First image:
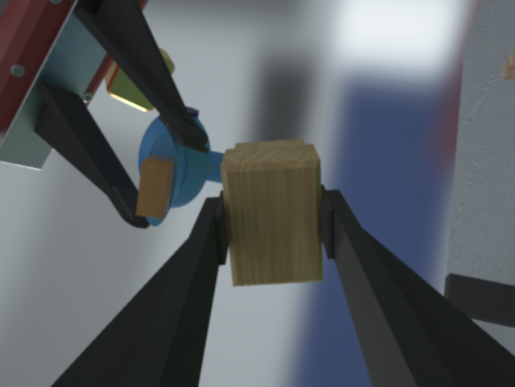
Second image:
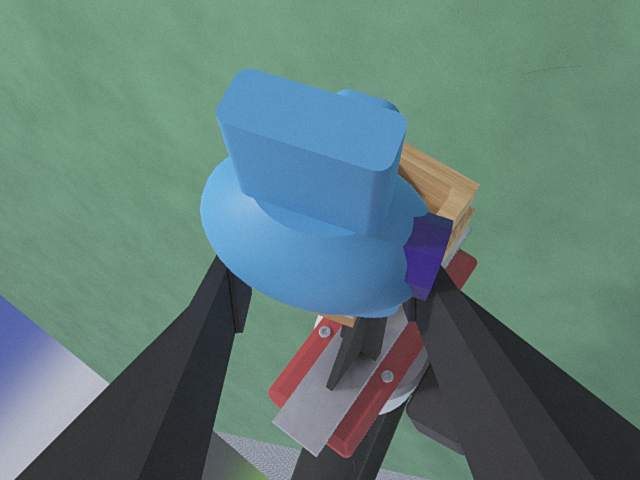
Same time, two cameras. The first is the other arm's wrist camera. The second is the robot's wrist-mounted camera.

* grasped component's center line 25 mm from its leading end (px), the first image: (169, 168)
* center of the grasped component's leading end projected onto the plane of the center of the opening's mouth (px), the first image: (150, 193)
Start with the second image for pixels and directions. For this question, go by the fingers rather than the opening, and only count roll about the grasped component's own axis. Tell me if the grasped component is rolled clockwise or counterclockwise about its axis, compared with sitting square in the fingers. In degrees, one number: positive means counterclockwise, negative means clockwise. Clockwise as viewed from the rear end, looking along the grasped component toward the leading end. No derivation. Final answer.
-24.5
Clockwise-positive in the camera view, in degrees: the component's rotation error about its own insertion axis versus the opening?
-15.0°
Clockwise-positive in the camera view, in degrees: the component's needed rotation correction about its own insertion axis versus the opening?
15.0°
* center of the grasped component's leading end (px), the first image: (151, 192)
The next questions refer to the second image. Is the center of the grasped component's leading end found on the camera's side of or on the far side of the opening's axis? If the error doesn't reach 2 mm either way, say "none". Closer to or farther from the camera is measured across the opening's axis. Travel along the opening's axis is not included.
camera's side
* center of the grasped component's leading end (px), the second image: (322, 298)
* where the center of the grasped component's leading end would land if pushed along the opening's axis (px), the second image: (322, 299)
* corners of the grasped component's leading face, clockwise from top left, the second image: (295, 271), (363, 295), (351, 327), (282, 301)
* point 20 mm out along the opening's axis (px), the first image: (270, 167)
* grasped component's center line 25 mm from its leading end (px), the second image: (319, 251)
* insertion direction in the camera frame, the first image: [0.00, 0.35, -0.94]
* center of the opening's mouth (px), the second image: (409, 183)
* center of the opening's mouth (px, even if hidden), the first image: (271, 187)
